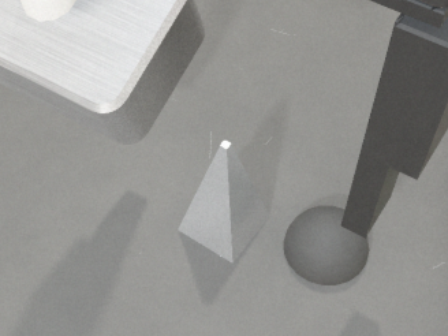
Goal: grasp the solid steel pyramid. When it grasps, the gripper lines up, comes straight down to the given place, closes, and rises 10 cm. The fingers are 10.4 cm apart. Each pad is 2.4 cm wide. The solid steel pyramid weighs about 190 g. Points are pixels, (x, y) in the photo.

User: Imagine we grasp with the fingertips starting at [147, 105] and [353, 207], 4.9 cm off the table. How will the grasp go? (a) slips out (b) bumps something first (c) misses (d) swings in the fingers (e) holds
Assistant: e
